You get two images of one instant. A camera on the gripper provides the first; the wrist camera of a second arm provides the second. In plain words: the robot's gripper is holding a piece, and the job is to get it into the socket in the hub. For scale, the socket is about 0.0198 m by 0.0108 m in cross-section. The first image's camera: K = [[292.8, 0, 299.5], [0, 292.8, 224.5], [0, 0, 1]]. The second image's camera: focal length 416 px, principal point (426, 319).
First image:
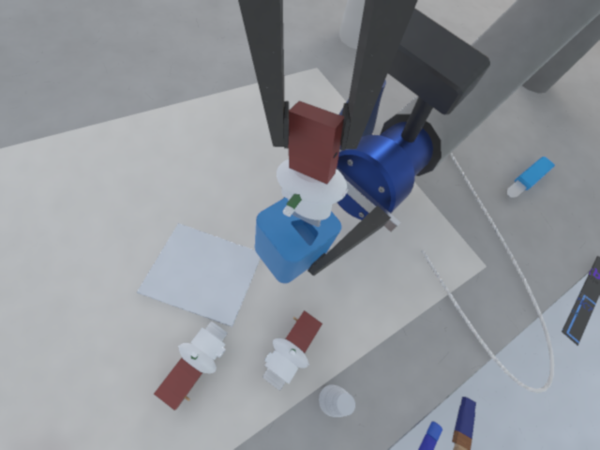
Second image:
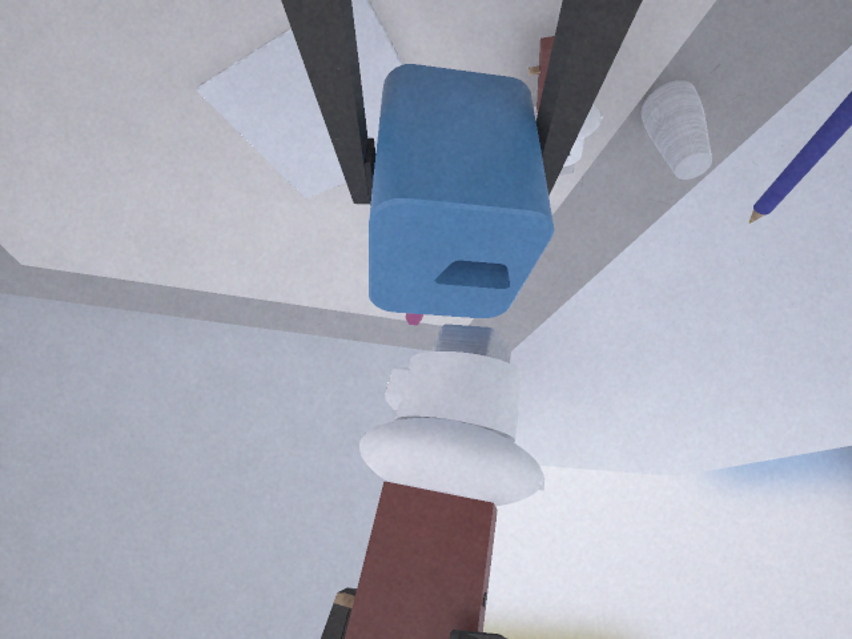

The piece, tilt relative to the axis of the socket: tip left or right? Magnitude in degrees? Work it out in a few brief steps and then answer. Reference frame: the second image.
Tip at (470, 335)
50 mm back along its center line: (424, 585)
If it were straight, that would be at (481, 592)
The difference has a component of 55.8 px left
At about 5.74 px/mm, that's 55.8 / 5.74 = 9.7 mm
Its tail end leans asin(9.7 / 50) = 11° that way, so its tip points right
=> right, 11°

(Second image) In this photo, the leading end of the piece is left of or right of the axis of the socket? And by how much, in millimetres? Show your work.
Tip at (470, 335), socket at (475, 274)
Gap along the axis ≈ 16.8 mm
Pushed straight in, it lands at (467, 275)
Its miss has a component of 8.0 px left
Scale that way ≈ 4.02 px/mm
Offset = 8.0 / 4.02 = 2.0 mm
=> left, 2.0 mm

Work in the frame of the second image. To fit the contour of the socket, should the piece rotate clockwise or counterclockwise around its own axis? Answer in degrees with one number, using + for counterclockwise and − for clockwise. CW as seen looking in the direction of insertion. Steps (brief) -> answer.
Across its tip, its midline runs from (434, 332) to (508, 338)
Matched to the socket, that would run from (434, 326) to (506, 344)
So it's rolled about 20° counterclockwise
=> -20

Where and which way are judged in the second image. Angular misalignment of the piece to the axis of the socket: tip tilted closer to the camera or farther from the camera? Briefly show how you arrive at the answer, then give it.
If it were straight, the piece would be seen about 64° from end-on
It's seen about 62° from end-on
Its tail end leans 64 - 62 = 2° closer to the camera, so its tip points farther from the camera
=> farther
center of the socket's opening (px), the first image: (306, 229)
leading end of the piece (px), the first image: (308, 215)
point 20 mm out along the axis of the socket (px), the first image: (312, 214)
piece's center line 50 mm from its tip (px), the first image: (313, 145)
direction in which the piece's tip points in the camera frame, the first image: [-0.02, 0.58, 0.81]
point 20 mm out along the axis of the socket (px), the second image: (479, 347)
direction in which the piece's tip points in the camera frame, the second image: [0.21, -0.85, 0.48]
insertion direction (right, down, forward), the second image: [0.01, -0.88, 0.48]
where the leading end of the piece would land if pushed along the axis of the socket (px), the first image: (303, 228)
